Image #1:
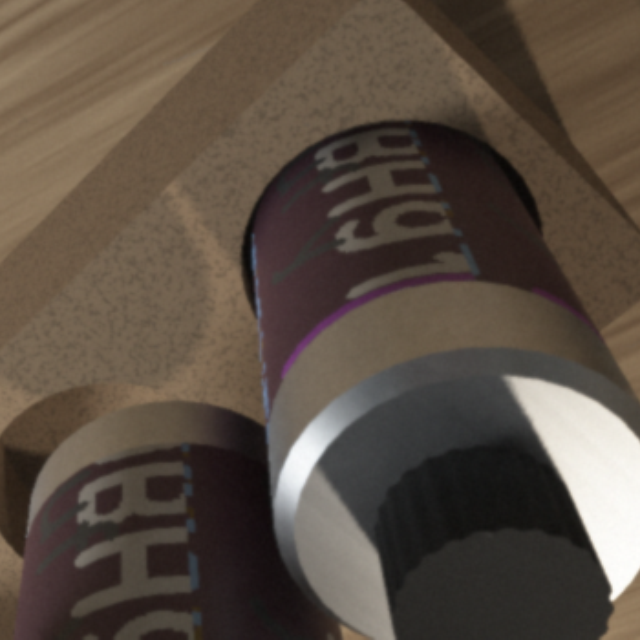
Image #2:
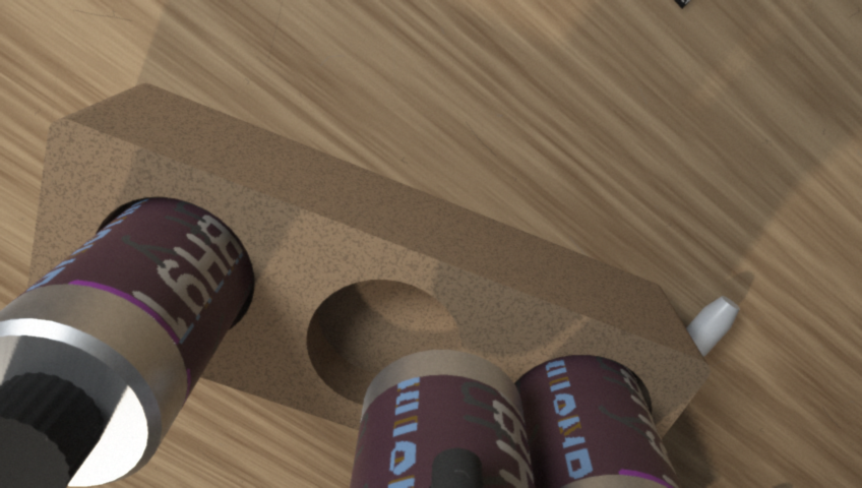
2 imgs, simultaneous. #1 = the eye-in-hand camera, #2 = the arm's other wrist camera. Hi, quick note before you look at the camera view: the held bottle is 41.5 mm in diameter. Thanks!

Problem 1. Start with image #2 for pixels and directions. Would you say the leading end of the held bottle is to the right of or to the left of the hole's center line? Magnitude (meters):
0.0178 m right

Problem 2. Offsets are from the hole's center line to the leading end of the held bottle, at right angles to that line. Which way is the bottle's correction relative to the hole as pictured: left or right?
Left

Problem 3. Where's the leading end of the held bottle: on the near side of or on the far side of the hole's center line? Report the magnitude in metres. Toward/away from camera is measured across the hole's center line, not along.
0.0023 m to the far side

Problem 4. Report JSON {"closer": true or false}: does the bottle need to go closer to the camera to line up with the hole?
{"closer": true}

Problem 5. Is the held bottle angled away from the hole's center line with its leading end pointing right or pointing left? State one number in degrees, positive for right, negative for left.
-1

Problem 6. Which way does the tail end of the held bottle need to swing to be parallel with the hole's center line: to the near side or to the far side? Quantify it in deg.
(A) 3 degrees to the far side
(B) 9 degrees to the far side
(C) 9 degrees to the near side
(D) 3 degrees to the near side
D
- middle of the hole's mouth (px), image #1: x=117, y=494
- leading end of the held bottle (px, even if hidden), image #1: x=171, y=507
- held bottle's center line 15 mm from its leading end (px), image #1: x=175, y=583
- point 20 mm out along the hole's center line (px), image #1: x=107, y=580
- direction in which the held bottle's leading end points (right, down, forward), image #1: [-0.03, -0.43, 0.90]
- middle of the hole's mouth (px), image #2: x=383, y=347
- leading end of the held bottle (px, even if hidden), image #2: x=442, y=406
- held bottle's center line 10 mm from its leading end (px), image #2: x=442, y=435
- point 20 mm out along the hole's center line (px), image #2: x=376, y=391
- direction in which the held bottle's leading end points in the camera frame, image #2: [0.03, -0.48, 0.87]
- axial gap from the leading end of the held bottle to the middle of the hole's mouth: 0.0206 m
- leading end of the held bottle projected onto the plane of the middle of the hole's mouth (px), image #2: x=443, y=360
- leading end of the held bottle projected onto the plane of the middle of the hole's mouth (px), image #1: x=175, y=423

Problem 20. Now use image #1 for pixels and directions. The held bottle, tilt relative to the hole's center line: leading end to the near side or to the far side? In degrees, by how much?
0 degrees
